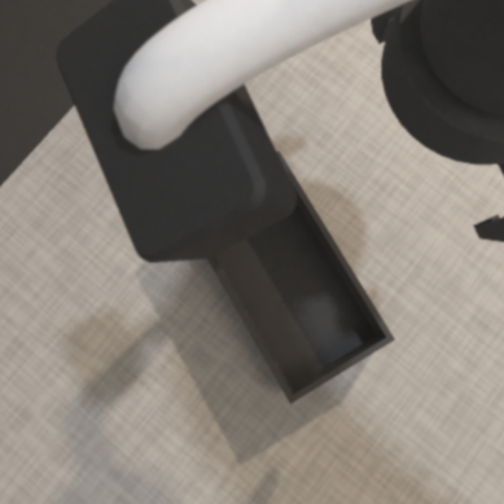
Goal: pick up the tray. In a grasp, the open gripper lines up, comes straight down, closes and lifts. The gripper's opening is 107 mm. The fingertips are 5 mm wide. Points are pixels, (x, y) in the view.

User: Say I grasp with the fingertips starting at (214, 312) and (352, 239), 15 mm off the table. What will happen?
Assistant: It's held firmly, and lifts cleanly.
